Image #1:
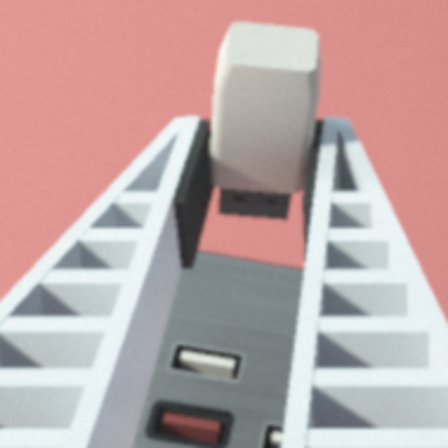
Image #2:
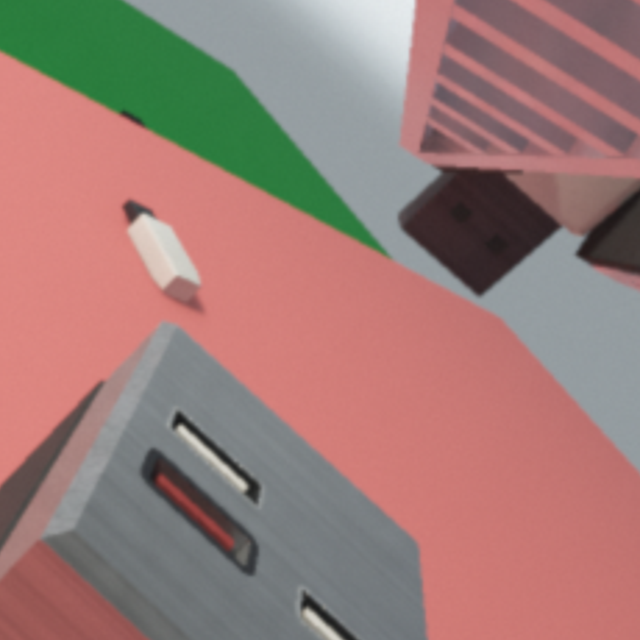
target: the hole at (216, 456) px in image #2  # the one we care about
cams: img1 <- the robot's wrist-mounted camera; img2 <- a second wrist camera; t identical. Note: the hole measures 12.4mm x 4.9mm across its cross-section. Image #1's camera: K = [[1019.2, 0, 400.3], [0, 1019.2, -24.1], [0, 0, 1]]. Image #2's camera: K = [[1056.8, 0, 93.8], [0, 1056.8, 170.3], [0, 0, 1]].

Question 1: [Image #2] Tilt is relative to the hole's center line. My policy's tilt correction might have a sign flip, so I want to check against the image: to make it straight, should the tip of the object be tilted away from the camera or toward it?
The tip should be tilted toward the camera.
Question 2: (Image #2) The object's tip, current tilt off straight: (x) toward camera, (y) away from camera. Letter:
y
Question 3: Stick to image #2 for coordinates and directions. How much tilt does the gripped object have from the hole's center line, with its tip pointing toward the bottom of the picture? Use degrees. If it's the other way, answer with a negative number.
-1.9
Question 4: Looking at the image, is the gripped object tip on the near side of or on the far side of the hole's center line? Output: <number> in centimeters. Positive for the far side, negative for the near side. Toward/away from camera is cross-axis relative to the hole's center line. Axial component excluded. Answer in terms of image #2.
1.46
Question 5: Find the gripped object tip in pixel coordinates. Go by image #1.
(254, 206)
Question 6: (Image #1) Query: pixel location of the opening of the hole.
(206, 362)
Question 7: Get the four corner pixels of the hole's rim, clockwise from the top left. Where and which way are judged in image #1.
(176, 343), (243, 355), (237, 380), (169, 368)
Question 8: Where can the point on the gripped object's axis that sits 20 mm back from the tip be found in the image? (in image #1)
(261, 139)
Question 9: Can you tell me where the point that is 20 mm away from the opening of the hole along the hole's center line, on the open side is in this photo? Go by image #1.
(208, 304)
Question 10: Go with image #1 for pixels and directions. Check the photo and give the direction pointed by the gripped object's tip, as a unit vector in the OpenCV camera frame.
[-0.16, 0.69, 0.70]
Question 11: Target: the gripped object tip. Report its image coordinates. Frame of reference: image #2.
(437, 256)
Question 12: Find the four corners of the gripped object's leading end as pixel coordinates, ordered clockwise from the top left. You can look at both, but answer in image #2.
(395, 214), (473, 282), (479, 299), (399, 228)
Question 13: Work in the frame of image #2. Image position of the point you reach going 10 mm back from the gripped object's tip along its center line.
(505, 194)
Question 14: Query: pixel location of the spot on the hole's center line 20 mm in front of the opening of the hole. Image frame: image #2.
(346, 331)
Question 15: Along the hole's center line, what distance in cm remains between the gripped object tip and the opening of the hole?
2.97 cm
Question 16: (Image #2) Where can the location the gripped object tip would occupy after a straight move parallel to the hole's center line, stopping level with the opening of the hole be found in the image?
(258, 428)
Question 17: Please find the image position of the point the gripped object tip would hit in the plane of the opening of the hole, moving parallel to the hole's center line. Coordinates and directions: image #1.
(246, 297)
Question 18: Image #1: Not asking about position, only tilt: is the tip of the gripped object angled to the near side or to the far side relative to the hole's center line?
Far side
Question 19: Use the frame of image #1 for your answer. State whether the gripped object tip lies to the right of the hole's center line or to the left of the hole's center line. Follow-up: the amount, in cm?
0.65 cm right
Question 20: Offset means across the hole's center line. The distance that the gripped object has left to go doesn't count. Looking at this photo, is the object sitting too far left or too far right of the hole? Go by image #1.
It's sitting too far right.
